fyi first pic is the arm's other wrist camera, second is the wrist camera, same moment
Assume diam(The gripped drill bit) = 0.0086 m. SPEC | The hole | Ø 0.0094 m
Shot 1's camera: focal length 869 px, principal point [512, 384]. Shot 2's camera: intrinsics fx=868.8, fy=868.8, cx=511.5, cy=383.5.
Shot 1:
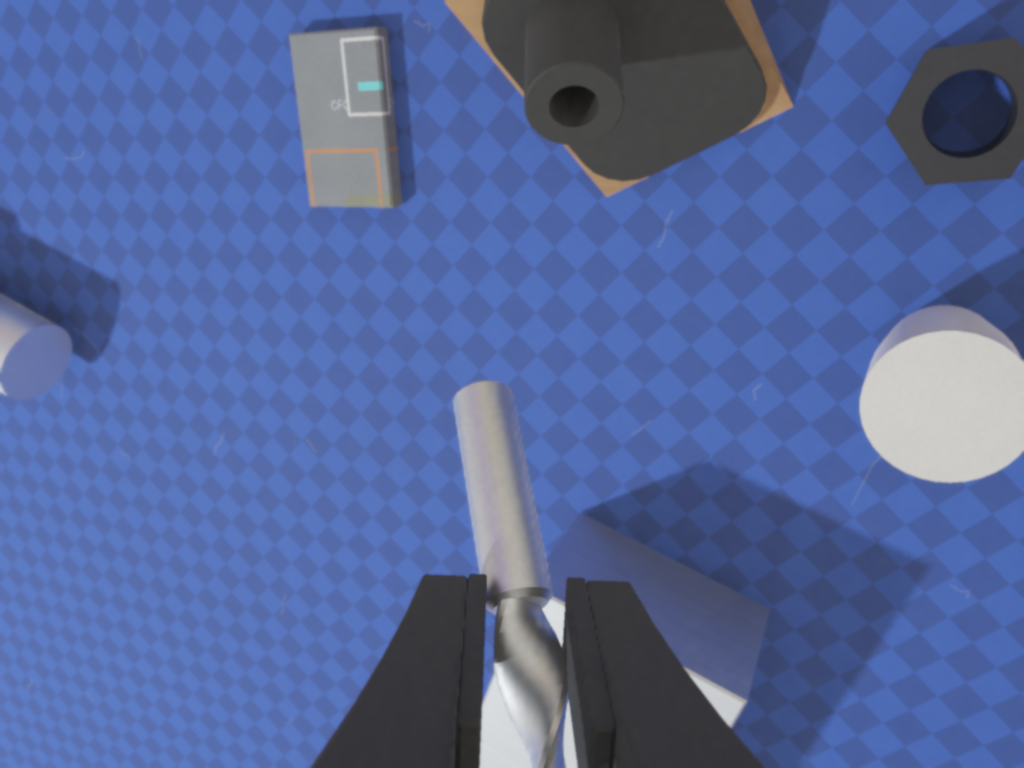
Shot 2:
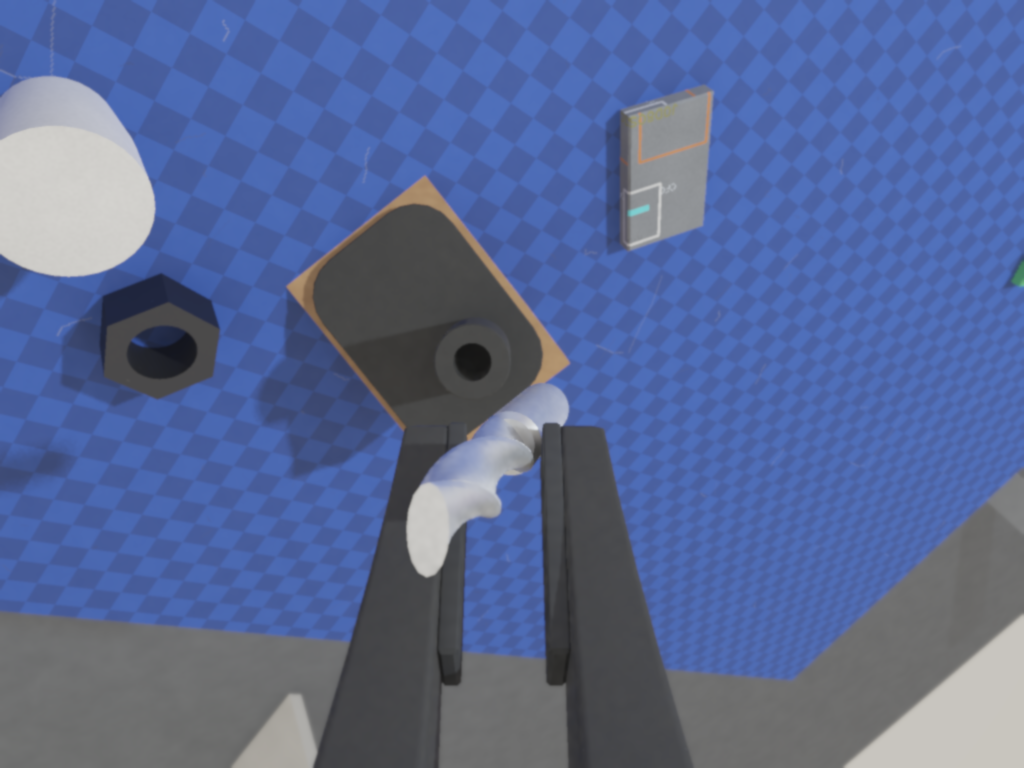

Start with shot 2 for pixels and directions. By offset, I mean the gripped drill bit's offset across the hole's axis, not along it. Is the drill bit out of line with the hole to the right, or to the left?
right
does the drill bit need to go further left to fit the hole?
yes
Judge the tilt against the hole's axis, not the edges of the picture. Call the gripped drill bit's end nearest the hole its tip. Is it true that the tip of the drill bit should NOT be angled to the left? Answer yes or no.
no
